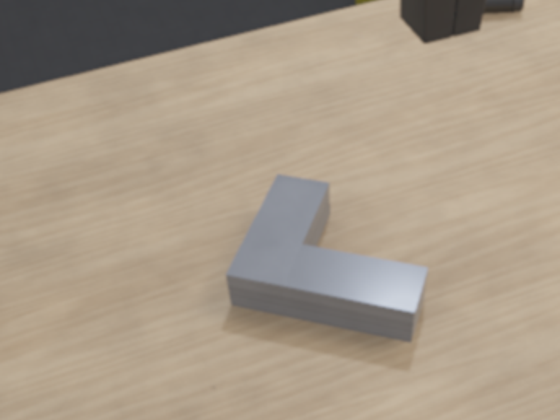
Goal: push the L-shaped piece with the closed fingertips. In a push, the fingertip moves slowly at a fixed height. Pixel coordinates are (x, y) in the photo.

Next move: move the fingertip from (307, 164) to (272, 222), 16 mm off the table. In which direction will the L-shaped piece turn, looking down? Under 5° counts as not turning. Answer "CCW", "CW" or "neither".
CCW
